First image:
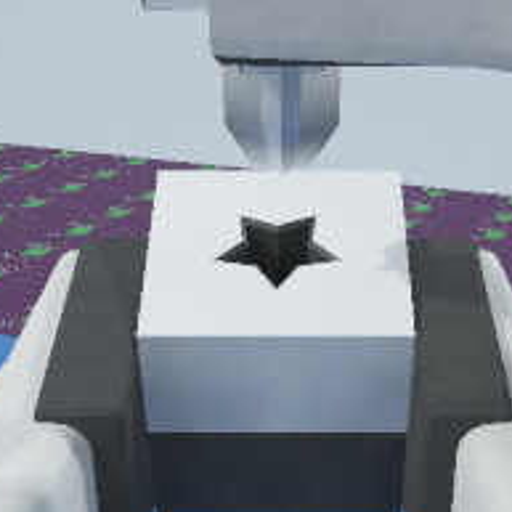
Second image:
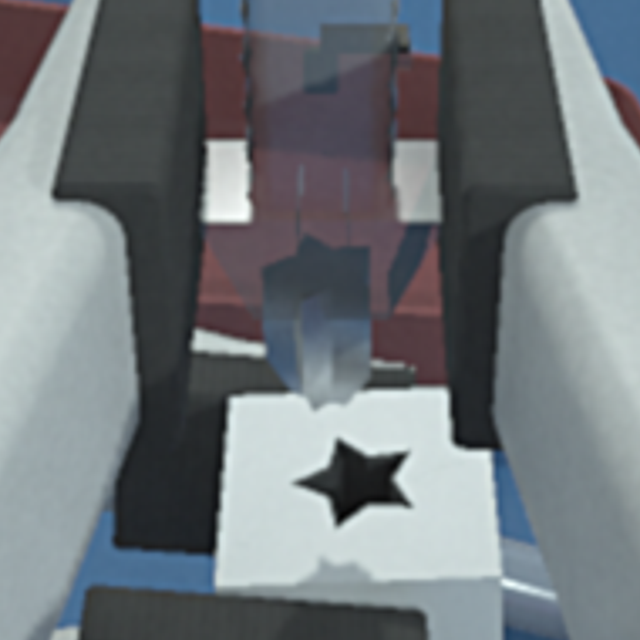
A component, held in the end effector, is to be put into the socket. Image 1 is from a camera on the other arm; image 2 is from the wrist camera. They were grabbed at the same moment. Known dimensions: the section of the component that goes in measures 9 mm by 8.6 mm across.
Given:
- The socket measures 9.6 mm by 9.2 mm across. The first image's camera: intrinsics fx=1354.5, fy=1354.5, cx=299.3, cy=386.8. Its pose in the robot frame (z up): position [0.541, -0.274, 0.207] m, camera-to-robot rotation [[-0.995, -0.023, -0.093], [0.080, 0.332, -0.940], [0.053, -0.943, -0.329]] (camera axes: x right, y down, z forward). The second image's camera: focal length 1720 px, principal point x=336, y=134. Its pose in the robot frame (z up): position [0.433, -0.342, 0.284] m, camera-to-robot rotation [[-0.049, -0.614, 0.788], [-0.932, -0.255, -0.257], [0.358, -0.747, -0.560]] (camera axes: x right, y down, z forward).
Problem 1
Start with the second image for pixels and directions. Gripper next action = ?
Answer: Swing the component's rear end 3° to the left, pivoting on its leading end. Move the component 2.4 mm to the right. Then guide it straight in.
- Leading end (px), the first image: x=282, y=160
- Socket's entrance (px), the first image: x=277, y=247
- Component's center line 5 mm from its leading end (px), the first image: x=282, y=105
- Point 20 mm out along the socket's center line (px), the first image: x=274, y=43
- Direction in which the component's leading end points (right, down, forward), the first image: [0.00, 0.76, 0.65]
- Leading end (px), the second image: x=322, y=393
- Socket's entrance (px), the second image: x=357, y=480
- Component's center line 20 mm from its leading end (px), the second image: x=321, y=198
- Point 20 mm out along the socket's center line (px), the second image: x=344, y=300
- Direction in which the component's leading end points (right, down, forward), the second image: [0.00, 0.83, 0.55]
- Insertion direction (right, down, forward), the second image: [0.06, 0.83, 0.55]
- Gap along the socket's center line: 10.7 mm
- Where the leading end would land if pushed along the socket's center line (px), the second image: x=330, y=486
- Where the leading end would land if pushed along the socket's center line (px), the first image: x=283, y=264
